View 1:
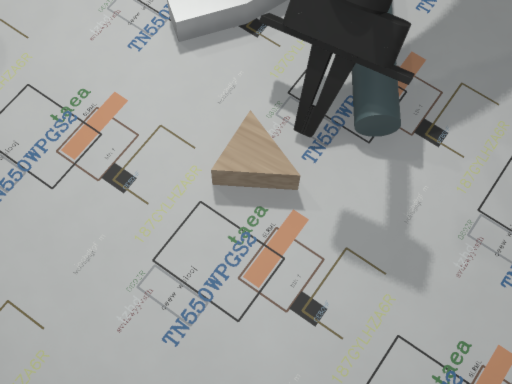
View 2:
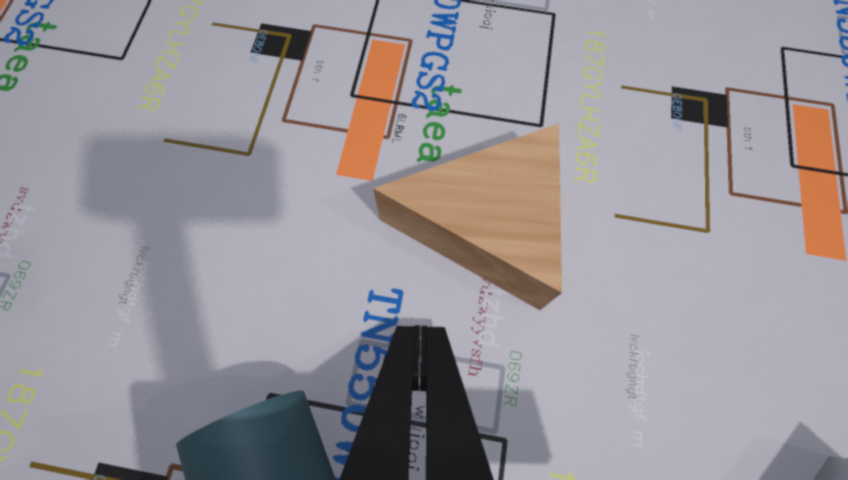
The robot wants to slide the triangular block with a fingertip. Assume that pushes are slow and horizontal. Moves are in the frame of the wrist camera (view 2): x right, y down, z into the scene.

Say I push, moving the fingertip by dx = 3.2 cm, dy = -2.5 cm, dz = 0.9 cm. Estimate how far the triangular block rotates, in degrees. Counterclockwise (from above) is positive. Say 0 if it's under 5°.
23
